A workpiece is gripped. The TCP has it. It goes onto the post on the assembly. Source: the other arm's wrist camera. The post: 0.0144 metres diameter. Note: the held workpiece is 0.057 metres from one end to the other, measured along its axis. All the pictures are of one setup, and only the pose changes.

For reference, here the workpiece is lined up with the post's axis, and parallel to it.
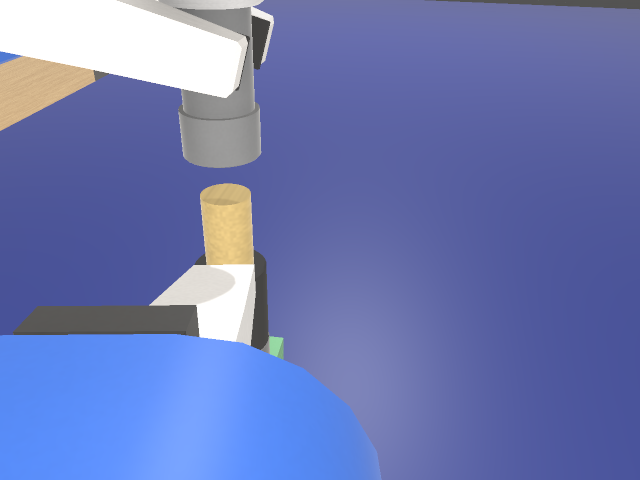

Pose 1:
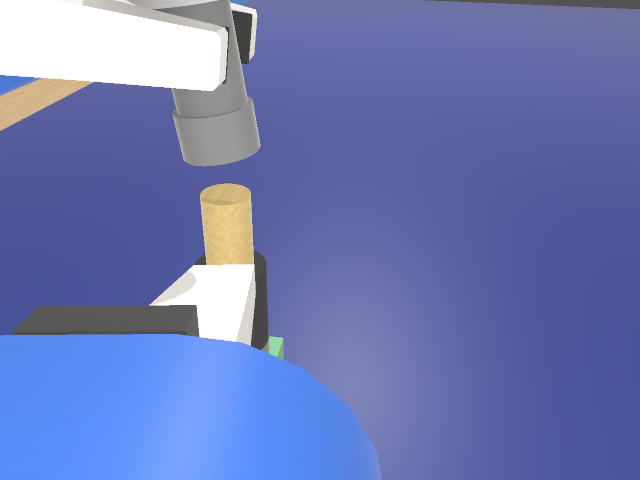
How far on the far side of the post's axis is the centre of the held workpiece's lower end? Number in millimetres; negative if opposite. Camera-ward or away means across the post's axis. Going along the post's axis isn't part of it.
-0.2
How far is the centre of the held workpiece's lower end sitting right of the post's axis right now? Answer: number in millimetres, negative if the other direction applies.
-0.1
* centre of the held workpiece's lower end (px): [222, 152]

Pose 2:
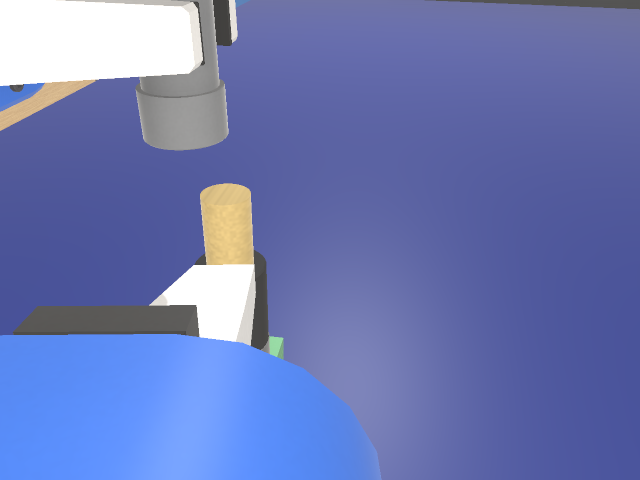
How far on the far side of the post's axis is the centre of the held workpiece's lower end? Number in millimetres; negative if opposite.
-6.9
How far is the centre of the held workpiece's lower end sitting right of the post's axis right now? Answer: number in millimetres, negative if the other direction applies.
-9.0
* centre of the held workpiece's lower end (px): [186, 135]

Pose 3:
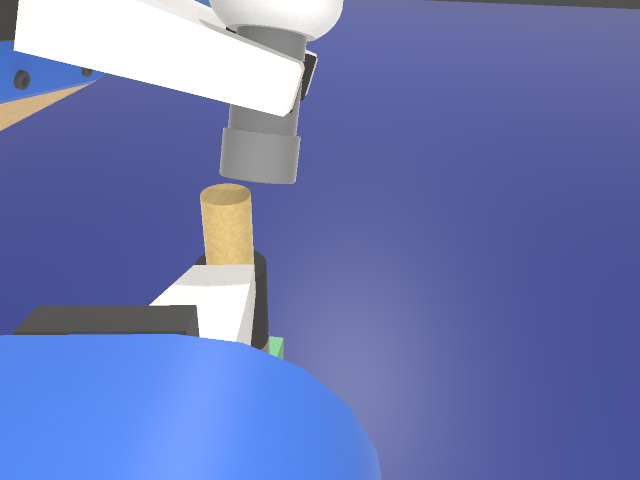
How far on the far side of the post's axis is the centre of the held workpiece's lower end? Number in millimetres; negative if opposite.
-2.9
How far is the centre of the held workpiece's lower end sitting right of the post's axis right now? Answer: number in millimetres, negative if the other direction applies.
9.2
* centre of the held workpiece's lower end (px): [257, 178]

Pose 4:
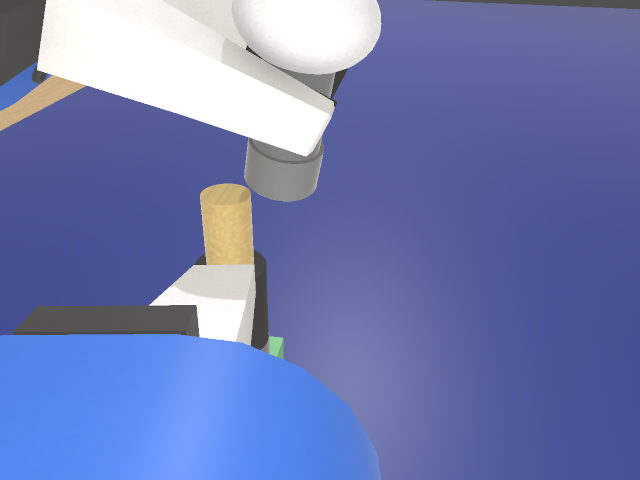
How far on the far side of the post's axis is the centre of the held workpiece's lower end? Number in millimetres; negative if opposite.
3.0
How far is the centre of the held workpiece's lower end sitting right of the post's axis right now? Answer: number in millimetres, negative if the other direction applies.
16.0
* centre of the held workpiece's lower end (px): [280, 179]

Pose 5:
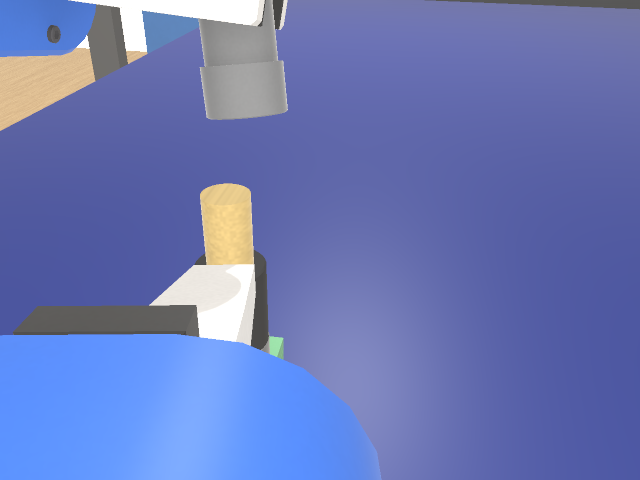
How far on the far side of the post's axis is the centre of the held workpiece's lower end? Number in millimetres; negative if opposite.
-2.6
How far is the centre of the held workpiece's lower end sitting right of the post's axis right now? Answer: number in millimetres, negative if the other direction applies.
7.2
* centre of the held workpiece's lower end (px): [247, 114]

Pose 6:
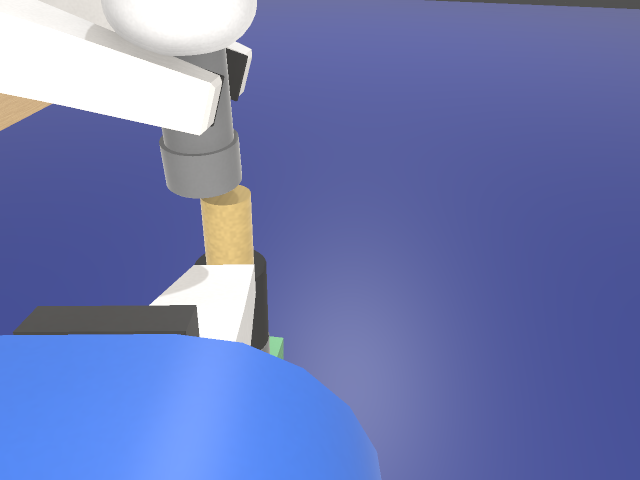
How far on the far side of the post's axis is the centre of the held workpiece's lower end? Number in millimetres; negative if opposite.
2.1
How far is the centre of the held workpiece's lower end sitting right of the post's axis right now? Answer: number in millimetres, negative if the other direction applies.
-5.5
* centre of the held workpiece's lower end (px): [204, 179]

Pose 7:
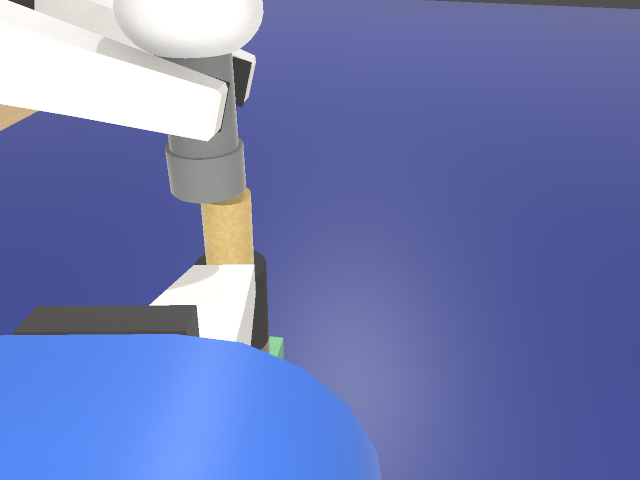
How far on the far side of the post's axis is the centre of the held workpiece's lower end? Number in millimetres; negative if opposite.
1.9
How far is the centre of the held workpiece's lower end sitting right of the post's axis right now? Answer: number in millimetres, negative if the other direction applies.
-4.6
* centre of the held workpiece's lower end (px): [208, 187]
